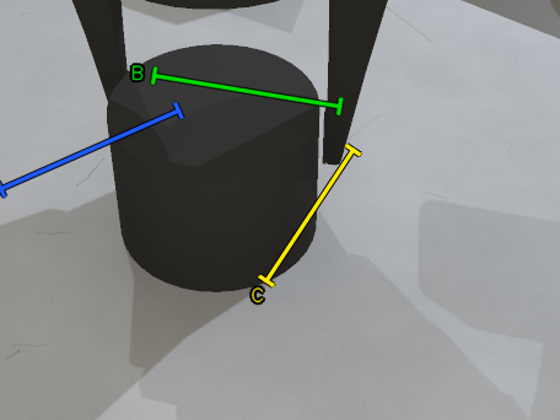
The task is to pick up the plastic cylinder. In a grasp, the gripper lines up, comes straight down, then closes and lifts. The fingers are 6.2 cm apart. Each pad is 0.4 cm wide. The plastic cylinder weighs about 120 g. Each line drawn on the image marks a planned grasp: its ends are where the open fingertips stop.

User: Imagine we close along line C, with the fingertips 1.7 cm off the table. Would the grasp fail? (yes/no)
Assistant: yes
